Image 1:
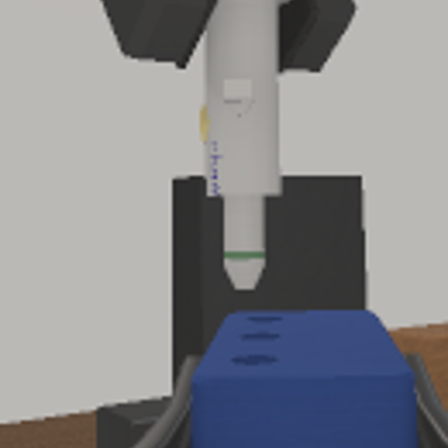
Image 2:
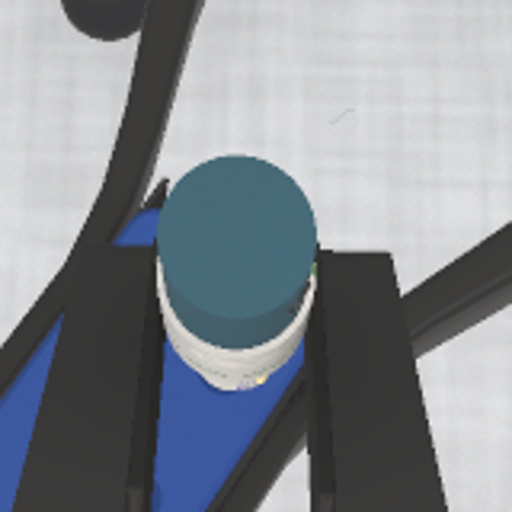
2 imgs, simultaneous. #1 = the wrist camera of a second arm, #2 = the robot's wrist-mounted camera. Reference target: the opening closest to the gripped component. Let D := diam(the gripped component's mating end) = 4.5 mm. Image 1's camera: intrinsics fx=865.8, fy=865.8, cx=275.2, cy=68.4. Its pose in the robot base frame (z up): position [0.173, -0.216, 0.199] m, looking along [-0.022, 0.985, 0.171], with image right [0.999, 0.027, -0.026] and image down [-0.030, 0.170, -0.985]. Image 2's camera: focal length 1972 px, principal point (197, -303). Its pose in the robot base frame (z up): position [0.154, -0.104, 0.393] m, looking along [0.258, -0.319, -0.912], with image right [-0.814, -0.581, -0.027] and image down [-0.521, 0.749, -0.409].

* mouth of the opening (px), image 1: (254, 359)
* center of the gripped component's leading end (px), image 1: (244, 288)
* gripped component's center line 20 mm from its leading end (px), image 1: (242, 106)
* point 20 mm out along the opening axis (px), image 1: (251, 174)
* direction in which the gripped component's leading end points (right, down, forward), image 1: [0.02, 0.99, -0.14]
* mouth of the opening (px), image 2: (223, 368)
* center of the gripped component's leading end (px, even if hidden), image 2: (234, 359)
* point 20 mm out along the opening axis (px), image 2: (223, 340)
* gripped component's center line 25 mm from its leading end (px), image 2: (235, 320)
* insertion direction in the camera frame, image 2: [0.01, 0.44, 0.90]
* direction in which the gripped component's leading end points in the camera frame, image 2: [0.01, 0.44, 0.90]
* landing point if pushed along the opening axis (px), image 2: (233, 369)
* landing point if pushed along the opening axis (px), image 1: (245, 360)

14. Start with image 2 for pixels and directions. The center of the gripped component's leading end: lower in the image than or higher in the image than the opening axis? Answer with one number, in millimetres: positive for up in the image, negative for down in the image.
-0.1
